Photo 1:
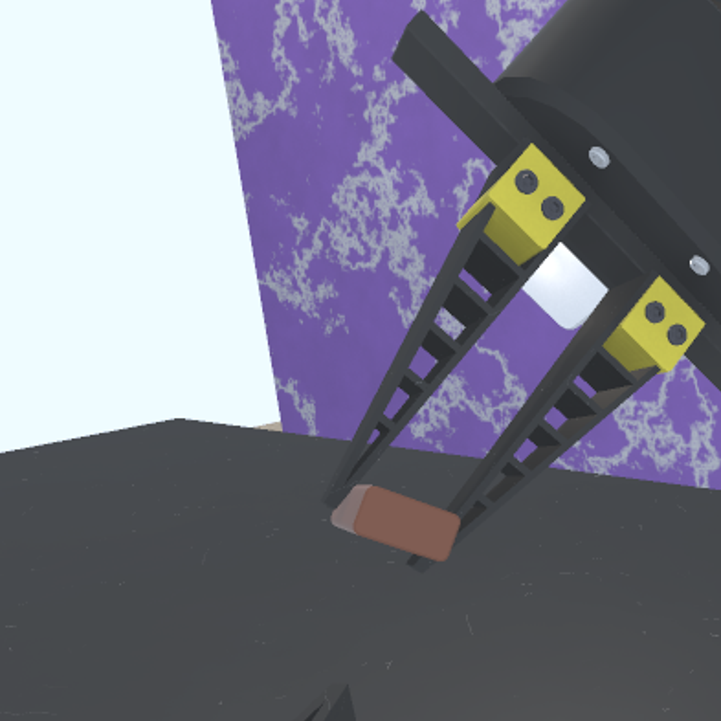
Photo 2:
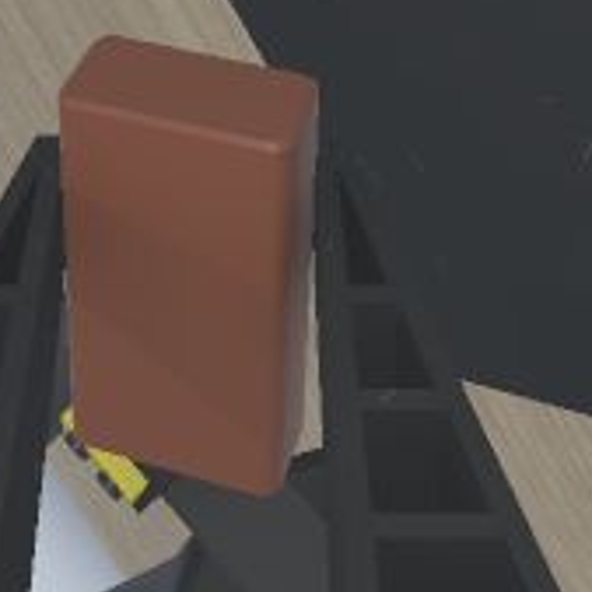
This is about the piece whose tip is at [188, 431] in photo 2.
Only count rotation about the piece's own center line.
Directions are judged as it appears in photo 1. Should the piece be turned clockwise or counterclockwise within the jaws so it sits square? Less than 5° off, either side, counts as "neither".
Clockwise
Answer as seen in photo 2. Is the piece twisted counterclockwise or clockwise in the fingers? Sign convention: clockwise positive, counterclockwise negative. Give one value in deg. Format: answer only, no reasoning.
18.1
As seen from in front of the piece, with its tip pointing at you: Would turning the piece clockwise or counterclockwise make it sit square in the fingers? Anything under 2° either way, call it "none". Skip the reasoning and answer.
Clockwise
